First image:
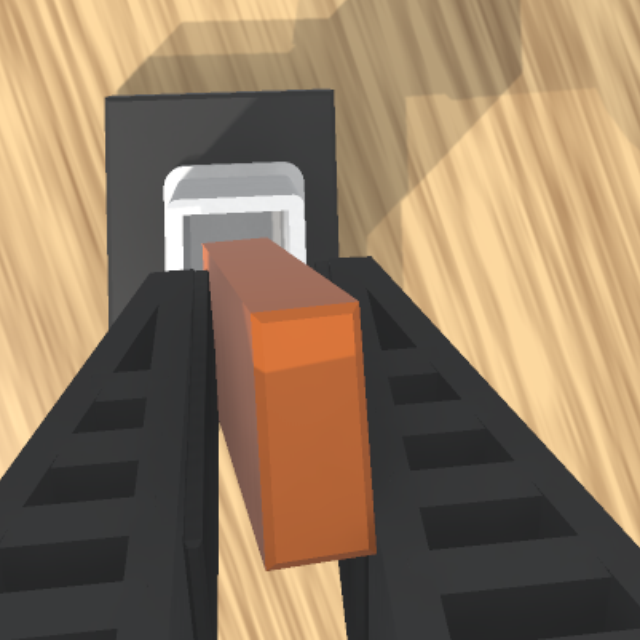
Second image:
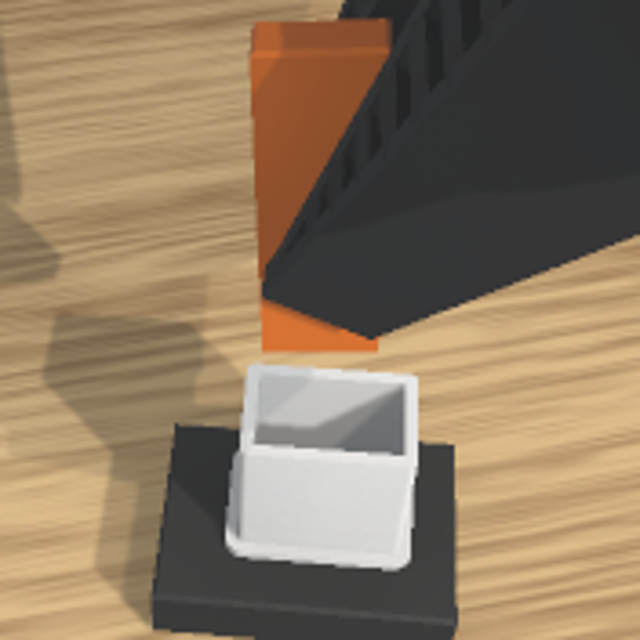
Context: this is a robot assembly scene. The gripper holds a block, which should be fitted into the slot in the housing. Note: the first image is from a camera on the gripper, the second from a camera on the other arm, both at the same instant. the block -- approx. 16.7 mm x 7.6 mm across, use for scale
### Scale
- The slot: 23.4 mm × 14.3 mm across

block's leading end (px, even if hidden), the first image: [238, 312]
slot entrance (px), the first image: [238, 300]
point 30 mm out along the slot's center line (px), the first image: [241, 367]
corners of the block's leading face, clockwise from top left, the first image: [207, 247], [261, 242], [269, 377], [215, 384]
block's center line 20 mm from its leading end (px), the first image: [260, 347]
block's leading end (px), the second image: [320, 337]
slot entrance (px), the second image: [330, 413]
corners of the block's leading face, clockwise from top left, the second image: [268, 323], [373, 322], [373, 352], [267, 352]
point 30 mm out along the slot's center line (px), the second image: [346, 282]
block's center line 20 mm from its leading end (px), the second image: [320, 230]
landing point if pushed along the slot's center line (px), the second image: [312, 412]
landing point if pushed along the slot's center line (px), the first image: [237, 279]
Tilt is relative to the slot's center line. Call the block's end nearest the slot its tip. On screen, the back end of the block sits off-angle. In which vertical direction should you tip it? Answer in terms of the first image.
Down
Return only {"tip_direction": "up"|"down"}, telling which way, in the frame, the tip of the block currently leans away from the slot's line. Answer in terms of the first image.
{"tip_direction": "down"}
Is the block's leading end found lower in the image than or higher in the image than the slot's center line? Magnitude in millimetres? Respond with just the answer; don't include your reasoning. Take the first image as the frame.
higher, 2.8 mm
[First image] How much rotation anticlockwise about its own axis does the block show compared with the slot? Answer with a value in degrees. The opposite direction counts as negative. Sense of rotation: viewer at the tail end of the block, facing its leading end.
2
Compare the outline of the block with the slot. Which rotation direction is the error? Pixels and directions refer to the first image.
Counterclockwise
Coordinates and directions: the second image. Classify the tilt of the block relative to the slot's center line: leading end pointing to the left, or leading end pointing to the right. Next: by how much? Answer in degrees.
right, 4°
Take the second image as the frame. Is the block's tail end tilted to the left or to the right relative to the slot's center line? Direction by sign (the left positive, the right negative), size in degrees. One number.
4
